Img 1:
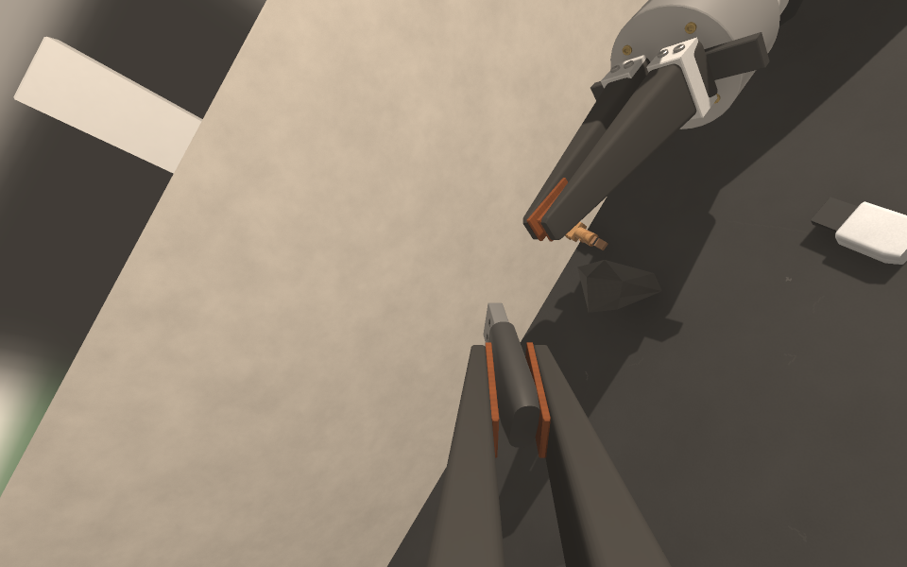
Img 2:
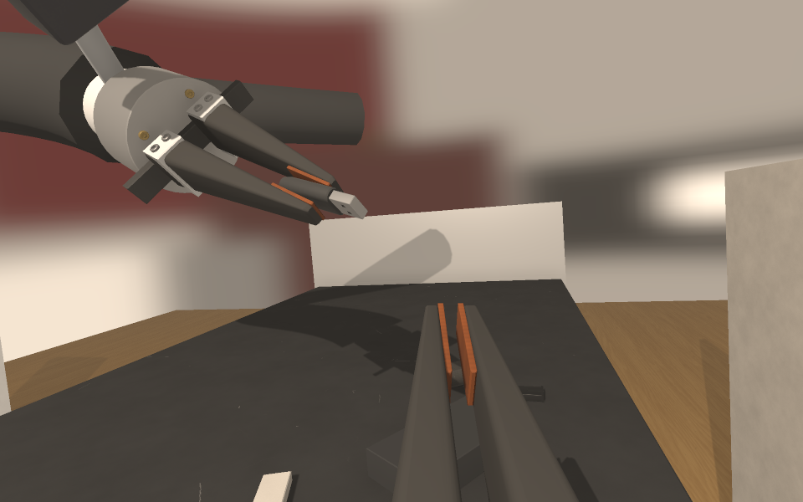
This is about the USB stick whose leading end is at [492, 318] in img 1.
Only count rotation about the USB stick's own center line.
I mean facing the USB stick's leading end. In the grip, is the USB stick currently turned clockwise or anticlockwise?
Anticlockwise
